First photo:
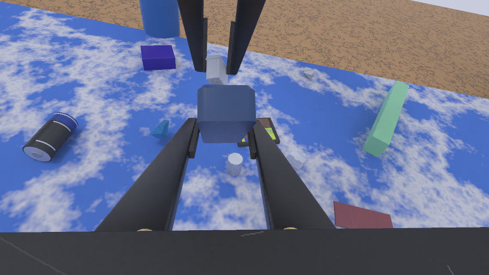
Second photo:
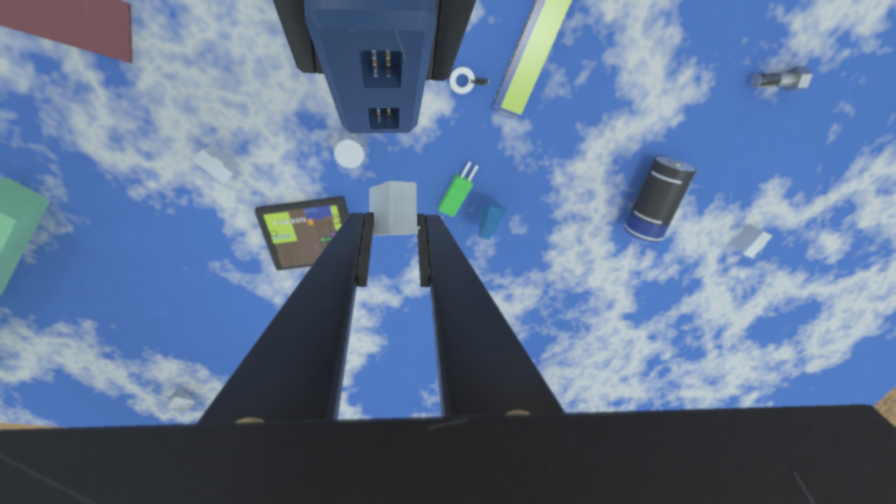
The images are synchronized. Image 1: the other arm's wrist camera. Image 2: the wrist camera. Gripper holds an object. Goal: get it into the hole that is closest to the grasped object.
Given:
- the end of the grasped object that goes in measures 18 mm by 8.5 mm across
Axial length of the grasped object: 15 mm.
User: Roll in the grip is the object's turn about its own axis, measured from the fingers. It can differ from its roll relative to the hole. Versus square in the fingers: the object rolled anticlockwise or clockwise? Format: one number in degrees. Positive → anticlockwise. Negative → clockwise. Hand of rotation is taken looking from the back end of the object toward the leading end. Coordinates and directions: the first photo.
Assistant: -22
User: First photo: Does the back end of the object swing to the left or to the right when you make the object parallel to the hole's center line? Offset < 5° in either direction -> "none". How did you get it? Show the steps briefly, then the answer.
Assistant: Leading end at (217, 84)
10 mm back along its center line: (217, 70)
If it were straight, that would be at (217, 69)
The difference has a component of 0.5 px to the right
At about 1.57 px/mm, that's 0.5 / 1.57 = 0.3 mm
Its back end leans asin(0.3 / 10) = 2° that way, so its leading end points to the left
Answer: none
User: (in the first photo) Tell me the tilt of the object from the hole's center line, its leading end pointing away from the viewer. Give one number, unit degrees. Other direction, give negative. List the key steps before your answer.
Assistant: Leading end at (217, 84)
10 mm back along its center line: (217, 70)
If it were straight, that would be at (217, 69)
The difference has a component of 0.4 px away from the viewer
At about 0.68 px/mm, that's 0.4 / 0.68 = 0.6 mm
Its back end leans asin(0.6 / 10) = 3° that way, so its leading end points toward the viewer
Answer: -3
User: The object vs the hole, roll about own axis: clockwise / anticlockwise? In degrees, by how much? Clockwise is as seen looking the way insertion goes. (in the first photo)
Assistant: clockwise, 21°
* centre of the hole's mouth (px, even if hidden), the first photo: (219, 114)
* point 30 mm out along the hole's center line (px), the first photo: (219, 68)
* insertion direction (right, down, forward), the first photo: [0.03, 0.99, -0.15]
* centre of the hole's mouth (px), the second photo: (384, 119)
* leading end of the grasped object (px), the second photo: (391, 185)
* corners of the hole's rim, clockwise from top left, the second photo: (367, 107), (399, 107), (398, 128), (370, 129)
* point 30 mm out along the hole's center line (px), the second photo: (389, 220)
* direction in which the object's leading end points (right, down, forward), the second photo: [-0.01, -1.00, -0.02]
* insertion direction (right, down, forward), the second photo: [-0.06, -1.00, 0.03]
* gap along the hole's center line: 19.5 mm
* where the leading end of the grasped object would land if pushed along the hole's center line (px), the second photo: (388, 120)
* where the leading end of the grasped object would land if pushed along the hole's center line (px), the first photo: (217, 114)
